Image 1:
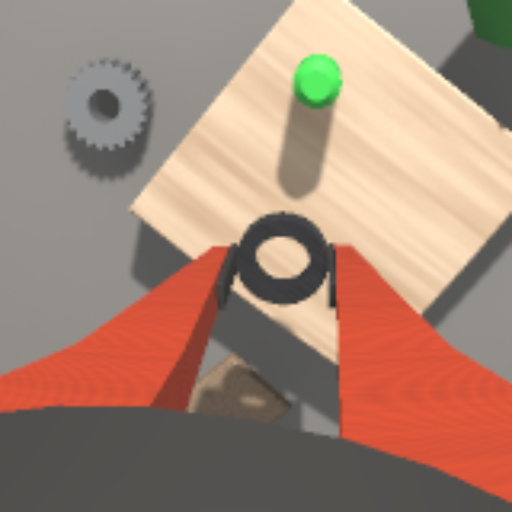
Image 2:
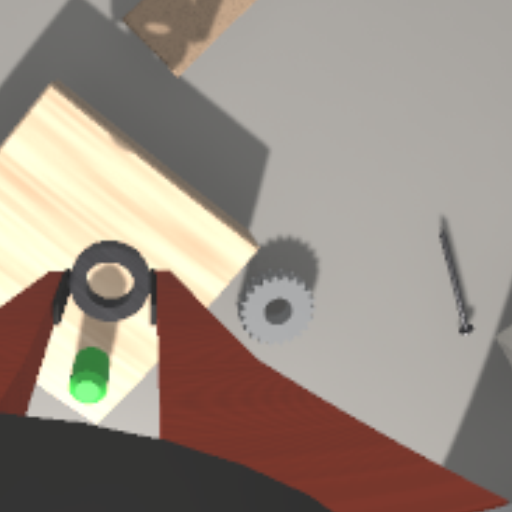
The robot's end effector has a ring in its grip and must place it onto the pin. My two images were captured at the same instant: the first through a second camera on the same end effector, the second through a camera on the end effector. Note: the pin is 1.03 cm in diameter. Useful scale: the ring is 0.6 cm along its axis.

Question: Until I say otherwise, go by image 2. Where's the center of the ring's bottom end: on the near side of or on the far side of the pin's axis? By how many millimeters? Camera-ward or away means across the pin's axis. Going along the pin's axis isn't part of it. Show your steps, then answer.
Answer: Leading end at (110, 276), pin at (87, 391)
Gap along the axis ≈ 5.2 mm
Pushed straight on, it lands at (111, 269)
Its miss has a component of 124.2 px to the near side
Scale that way ≈ 3.55 px/mm
Offset = 124.2 / 3.55 = 35.0 mm
So: 35.0 mm to the near side

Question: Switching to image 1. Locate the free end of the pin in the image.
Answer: (316, 85)

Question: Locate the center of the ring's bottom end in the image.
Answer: (283, 253)

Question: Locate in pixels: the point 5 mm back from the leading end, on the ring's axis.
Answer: (282, 261)

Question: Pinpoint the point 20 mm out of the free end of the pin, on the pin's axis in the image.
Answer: (313, 99)

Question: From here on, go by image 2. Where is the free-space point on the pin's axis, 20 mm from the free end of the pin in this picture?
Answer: (80, 432)

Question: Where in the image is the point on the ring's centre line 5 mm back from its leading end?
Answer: (109, 284)

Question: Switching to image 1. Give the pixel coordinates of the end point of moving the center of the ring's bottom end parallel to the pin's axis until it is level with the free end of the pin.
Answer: (285, 245)

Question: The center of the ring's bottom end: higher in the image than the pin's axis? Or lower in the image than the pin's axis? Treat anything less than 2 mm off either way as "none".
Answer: Lower

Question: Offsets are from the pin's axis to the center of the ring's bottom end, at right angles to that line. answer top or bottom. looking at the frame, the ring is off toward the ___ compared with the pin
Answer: bottom

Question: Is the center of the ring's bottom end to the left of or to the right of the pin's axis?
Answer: Left

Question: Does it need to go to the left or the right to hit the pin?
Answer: right

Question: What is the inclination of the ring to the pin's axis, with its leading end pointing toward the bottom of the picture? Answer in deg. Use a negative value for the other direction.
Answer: 0
